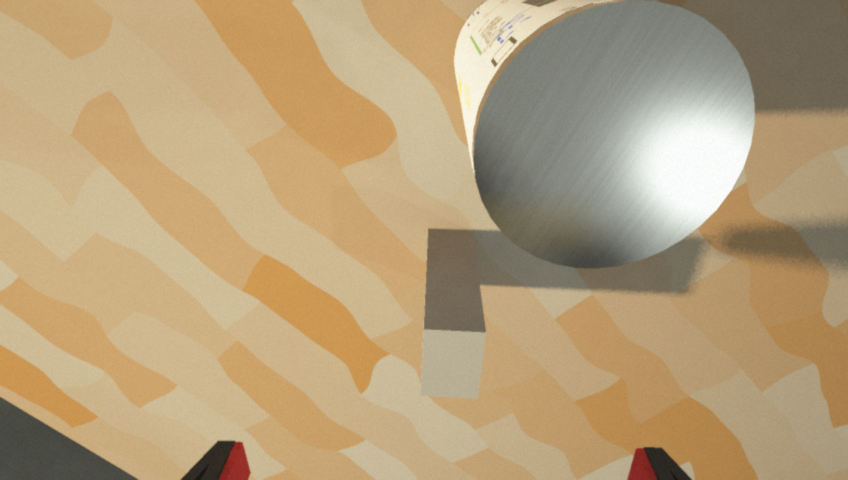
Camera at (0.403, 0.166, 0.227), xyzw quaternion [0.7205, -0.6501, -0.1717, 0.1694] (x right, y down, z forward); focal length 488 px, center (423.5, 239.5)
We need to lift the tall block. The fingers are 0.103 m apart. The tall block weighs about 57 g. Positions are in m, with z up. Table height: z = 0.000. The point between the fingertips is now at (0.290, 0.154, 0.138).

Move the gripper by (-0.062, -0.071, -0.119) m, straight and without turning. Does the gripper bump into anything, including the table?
Yes

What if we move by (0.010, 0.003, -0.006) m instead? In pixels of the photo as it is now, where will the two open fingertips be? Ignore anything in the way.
(241, 412) and (621, 418)

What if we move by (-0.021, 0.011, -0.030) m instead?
(251, 419) and (550, 424)

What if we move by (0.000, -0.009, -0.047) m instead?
(319, 346) and (610, 349)

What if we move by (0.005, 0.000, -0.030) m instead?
(279, 364) and (602, 368)
